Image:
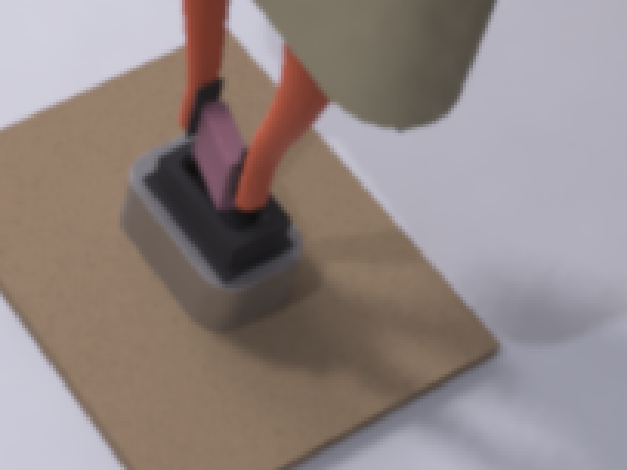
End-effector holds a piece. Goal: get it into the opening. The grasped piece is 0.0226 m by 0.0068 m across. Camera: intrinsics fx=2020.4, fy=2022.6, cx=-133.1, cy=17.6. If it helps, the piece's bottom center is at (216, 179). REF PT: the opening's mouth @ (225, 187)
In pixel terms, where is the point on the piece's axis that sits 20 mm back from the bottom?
(227, 135)
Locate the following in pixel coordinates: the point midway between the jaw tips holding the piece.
(220, 164)
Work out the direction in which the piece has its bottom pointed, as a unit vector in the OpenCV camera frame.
[-0.03, 0.67, 0.74]
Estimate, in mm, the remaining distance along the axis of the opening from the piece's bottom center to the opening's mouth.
3.4 mm
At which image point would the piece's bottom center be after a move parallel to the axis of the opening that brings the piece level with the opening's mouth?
(214, 185)
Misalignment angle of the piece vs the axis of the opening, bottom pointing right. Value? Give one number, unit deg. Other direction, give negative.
+1
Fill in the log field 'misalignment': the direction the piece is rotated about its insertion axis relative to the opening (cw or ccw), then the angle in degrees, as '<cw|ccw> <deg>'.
cw 17
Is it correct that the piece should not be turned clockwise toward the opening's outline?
Yes
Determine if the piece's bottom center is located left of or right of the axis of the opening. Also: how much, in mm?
Left, 3.1 mm
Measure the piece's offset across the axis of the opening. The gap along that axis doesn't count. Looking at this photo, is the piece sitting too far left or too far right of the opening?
It's sitting too far left.
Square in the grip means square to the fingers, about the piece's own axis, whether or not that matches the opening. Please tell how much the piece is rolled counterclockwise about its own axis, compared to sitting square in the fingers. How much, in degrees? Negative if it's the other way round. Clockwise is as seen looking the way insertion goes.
-12
